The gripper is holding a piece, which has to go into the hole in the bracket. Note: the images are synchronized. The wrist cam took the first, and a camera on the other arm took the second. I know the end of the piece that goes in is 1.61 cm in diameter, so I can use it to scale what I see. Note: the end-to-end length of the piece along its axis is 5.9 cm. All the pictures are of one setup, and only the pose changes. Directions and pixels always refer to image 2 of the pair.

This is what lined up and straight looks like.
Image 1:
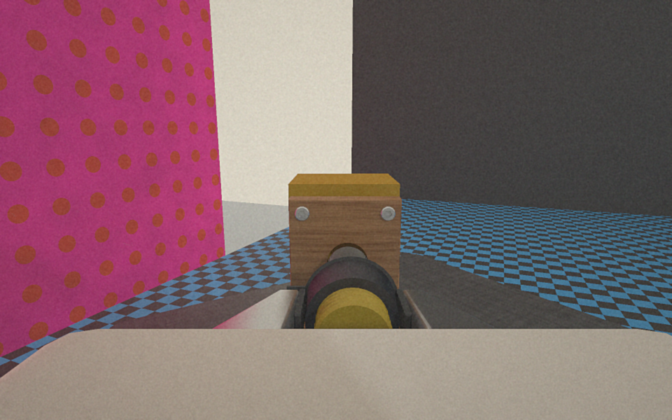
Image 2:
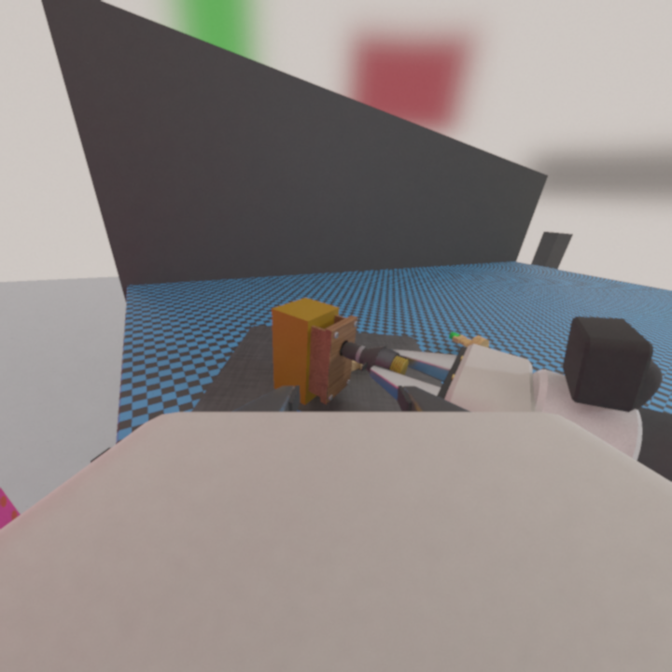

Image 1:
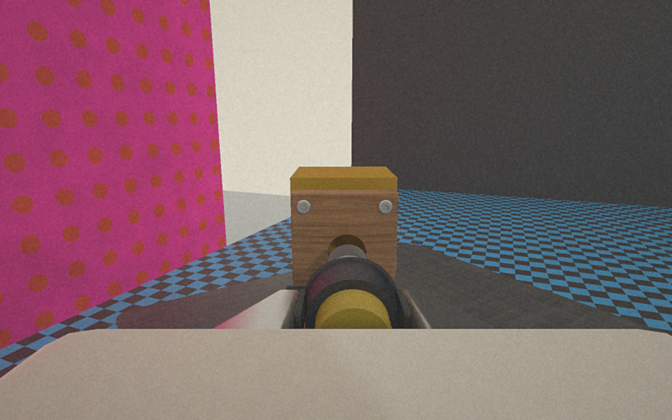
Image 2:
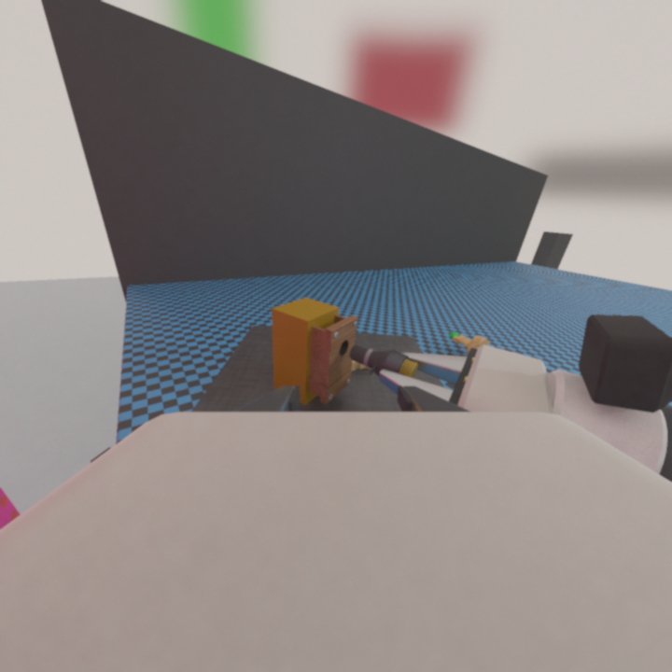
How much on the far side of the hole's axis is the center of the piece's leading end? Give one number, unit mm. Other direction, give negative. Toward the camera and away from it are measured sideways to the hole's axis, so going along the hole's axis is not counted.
0.0
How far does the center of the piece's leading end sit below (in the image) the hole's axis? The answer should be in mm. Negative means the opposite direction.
0.0
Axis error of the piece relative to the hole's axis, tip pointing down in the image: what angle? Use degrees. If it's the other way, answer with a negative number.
0
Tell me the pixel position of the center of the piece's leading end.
(353, 351)
